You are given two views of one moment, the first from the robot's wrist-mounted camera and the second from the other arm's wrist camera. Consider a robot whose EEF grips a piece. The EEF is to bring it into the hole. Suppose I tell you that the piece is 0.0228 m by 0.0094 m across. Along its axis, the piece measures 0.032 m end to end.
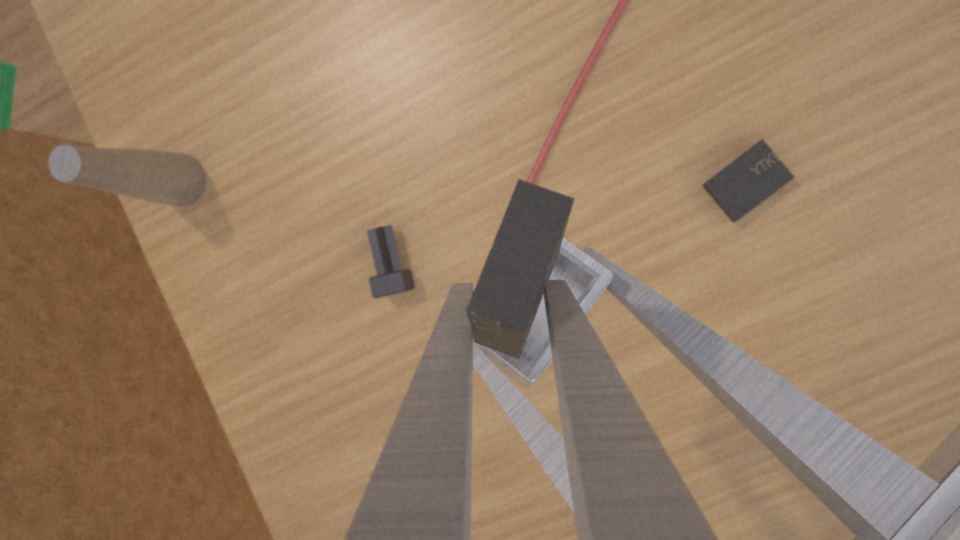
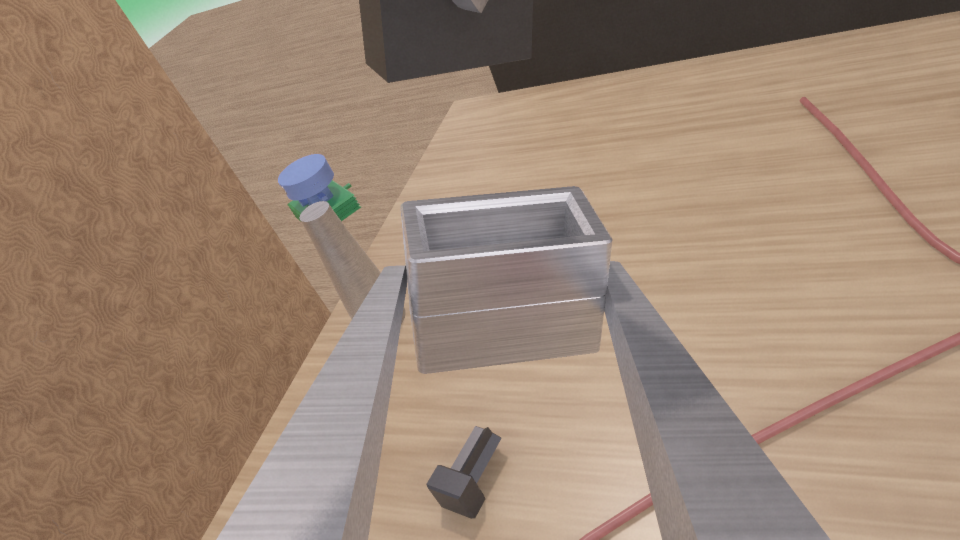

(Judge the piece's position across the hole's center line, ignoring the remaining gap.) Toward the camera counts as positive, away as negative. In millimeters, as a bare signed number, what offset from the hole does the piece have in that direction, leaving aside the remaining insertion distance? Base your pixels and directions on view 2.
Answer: -1

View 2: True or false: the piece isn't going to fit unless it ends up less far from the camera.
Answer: True

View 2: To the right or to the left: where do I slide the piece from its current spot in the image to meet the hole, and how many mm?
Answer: To the right, 8 mm
